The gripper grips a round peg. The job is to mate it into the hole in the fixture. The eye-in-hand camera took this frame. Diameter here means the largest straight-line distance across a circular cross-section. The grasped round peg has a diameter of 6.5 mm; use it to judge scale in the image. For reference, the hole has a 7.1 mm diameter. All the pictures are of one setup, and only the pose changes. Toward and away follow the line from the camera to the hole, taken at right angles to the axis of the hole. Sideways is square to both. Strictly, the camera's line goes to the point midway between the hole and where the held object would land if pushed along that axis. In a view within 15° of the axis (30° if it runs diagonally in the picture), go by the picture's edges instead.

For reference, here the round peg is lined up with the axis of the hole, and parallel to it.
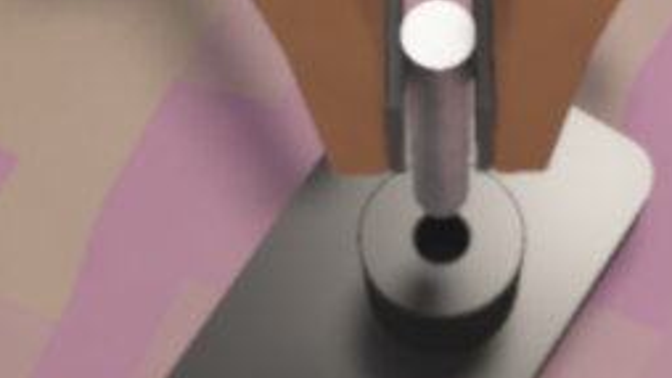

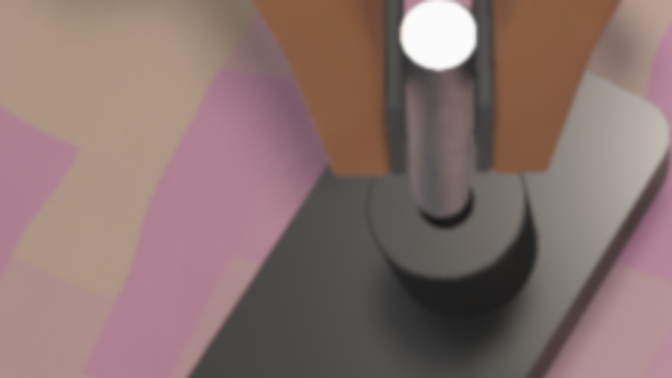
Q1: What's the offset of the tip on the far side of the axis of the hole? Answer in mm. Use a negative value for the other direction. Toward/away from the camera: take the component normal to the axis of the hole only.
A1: -7

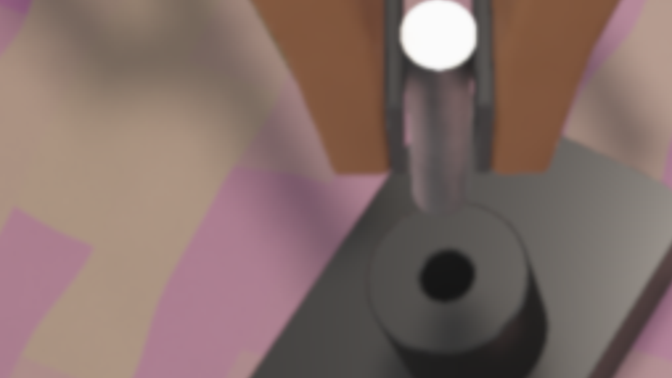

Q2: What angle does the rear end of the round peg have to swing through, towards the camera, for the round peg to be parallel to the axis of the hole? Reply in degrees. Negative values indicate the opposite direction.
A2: -10.2

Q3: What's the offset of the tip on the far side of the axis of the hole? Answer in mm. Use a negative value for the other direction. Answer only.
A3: 1

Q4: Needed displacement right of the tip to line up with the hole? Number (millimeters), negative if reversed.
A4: -4

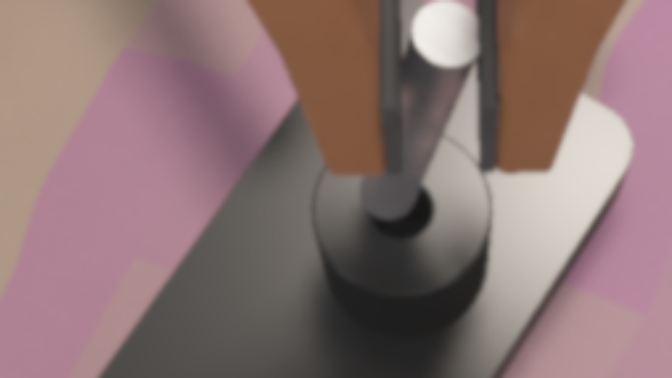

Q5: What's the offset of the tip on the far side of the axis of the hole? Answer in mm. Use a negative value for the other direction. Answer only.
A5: 1

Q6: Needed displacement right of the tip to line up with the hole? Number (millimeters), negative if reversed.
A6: 2

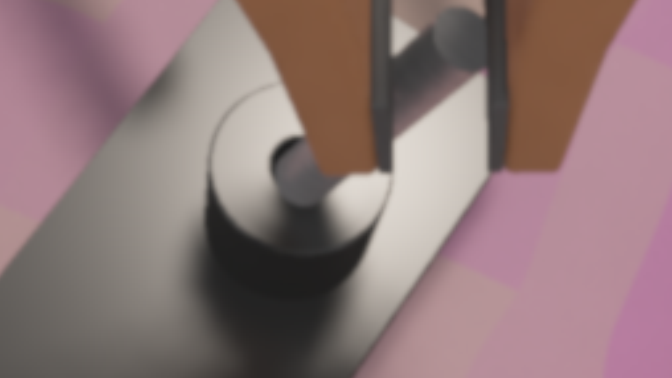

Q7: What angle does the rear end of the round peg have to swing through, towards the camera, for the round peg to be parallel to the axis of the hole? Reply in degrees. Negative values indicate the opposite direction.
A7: 3.3

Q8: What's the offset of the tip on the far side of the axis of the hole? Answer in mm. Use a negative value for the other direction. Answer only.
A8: -2

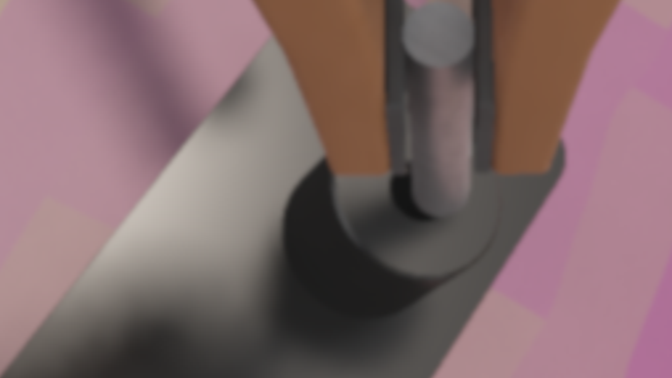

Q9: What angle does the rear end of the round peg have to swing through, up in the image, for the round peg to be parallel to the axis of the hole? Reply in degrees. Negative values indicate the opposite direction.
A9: -0.2

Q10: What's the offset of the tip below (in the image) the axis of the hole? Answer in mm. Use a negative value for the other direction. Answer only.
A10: 0

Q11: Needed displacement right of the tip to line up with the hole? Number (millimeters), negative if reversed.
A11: -2

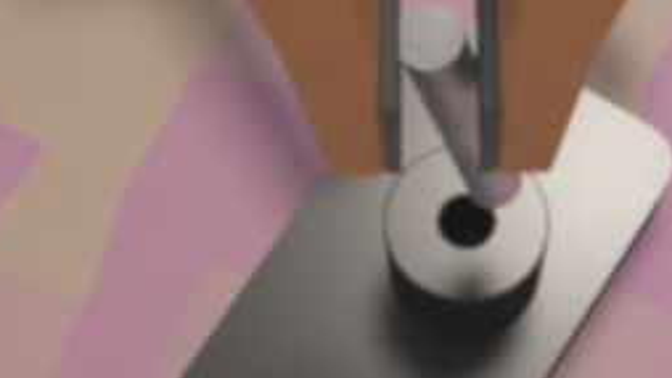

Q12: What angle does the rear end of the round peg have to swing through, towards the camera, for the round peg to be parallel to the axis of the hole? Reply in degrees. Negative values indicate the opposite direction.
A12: -2.0

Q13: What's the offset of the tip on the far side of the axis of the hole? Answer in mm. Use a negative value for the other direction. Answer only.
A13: -1

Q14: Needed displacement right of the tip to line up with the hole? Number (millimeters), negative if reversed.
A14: -3
